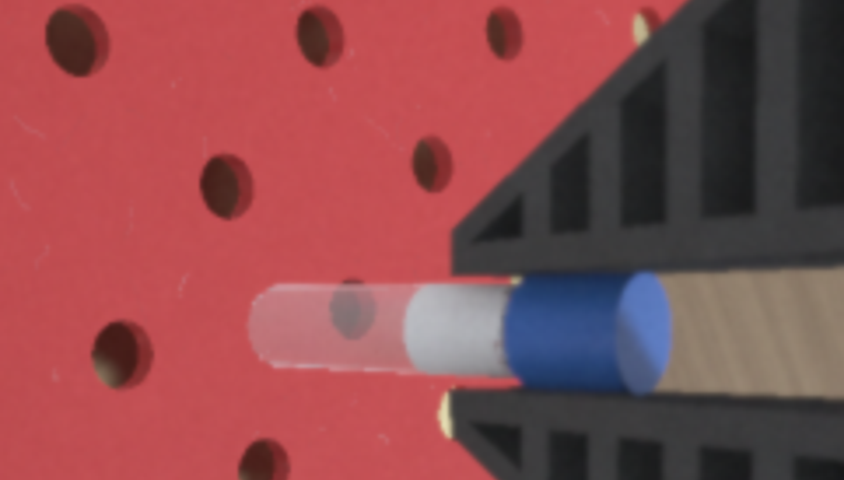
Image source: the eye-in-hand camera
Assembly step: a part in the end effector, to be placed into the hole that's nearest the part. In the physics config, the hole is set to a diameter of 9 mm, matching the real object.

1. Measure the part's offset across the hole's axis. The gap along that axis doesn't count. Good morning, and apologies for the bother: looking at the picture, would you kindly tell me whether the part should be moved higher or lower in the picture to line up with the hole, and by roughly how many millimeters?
Lower, by 3.6 mm
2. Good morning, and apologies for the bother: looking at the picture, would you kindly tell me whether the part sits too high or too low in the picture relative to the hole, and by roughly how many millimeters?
Too high, by 3.6 mm
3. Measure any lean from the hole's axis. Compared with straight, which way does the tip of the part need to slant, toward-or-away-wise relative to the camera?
Away from the camera
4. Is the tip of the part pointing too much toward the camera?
Yes
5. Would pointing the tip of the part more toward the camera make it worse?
Yes
